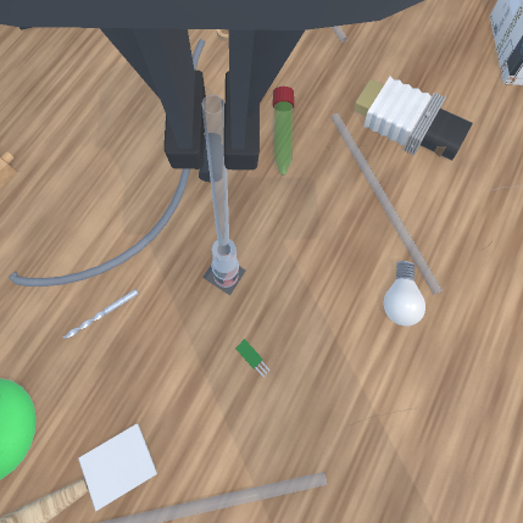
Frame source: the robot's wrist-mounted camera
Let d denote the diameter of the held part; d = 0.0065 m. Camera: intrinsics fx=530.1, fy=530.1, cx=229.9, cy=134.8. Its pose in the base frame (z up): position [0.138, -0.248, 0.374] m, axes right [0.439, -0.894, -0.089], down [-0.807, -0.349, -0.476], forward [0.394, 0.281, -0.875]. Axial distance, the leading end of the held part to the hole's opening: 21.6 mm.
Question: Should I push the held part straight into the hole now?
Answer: Yes. It's lined up and straight, so guide it straight in.

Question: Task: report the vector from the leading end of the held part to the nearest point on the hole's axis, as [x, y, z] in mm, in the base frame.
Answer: [-0.1, 0.1, 0.0]

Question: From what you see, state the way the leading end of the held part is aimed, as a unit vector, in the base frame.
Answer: [0.01, 0.10, -1.00]
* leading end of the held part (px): (223, 239)
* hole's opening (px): (223, 249)
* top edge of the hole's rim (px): (224, 242)
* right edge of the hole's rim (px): (230, 249)
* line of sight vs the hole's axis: 13°
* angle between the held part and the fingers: 7°
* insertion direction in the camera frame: [0.01, 0.43, 0.90]
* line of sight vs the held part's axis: 15°
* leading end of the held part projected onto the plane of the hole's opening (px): (224, 249)
